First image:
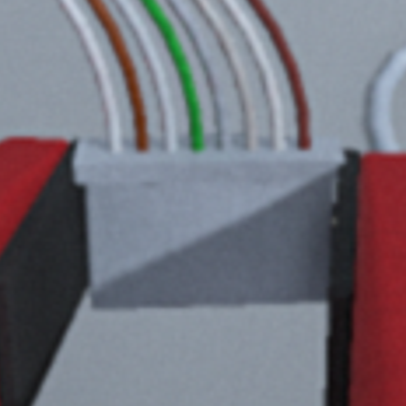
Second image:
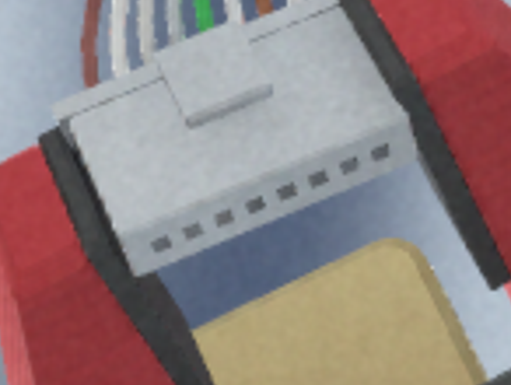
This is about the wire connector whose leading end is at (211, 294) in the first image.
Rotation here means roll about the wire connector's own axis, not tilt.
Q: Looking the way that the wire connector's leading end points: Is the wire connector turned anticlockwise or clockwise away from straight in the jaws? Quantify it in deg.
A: 8° anticlockwise
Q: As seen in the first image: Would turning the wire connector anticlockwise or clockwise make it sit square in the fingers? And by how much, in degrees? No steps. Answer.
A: 8° clockwise
